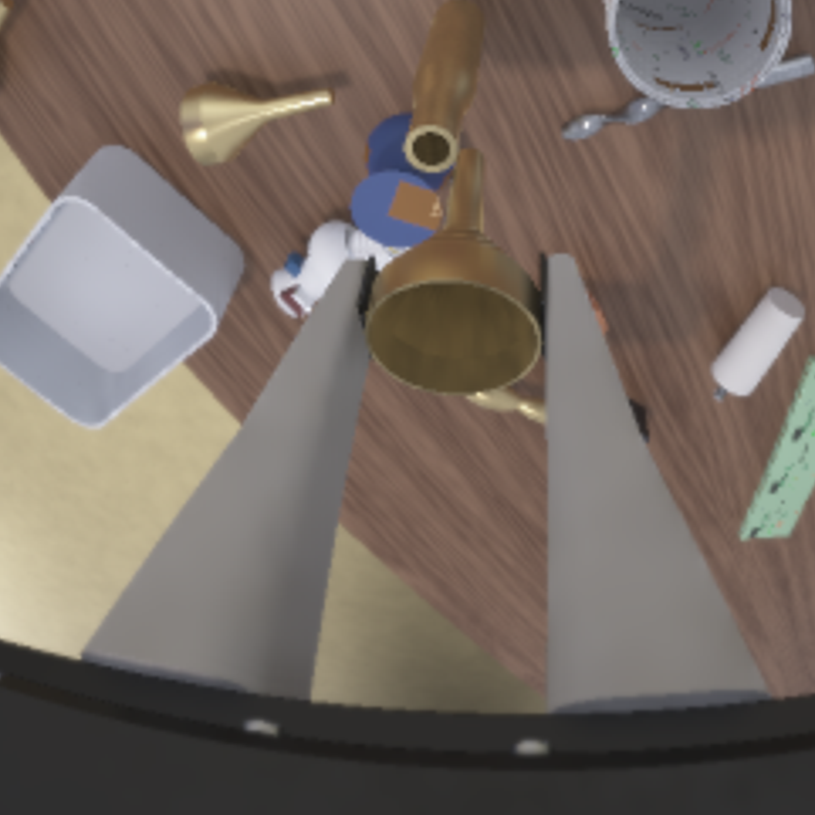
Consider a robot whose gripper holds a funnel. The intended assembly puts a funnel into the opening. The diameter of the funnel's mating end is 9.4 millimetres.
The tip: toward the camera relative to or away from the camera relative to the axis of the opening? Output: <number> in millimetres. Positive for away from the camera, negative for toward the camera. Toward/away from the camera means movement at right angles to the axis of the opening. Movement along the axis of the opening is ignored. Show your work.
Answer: Tip at [470, 159], opening at [431, 149]
Gap along the axis ≈ 15.8 mm
Pushed straight in, it lands at [473, 131]
Its miss has a component of 24.0 px toward the camera
Scale that way ≈ 3.15 px/mm
Offset = 24.0 / 3.15 = 7.6 mm
Answer: -7.6
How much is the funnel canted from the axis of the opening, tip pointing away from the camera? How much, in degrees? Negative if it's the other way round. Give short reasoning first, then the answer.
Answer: If it were straight, the funnel would be seen about 30° from end-on
It's seen about 35° from end-on
Its back end leans 35 - 30 = 5° away from the camera, so its tip points toward the camera
Answer: -5
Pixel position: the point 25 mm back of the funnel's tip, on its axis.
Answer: [464, 221]
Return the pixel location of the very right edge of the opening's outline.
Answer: [449, 152]
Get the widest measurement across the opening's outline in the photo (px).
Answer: 38
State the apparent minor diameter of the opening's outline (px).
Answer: 33
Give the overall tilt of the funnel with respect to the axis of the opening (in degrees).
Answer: 6
